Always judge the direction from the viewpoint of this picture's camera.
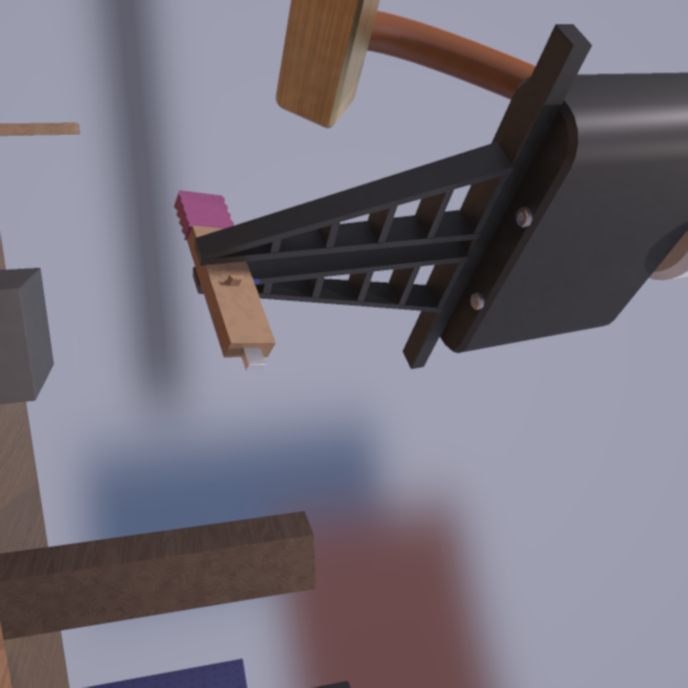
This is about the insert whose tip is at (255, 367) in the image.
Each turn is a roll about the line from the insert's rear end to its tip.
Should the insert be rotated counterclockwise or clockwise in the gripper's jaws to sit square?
counterclockwise

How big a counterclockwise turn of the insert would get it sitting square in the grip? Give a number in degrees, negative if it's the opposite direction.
14

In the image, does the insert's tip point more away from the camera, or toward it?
toward
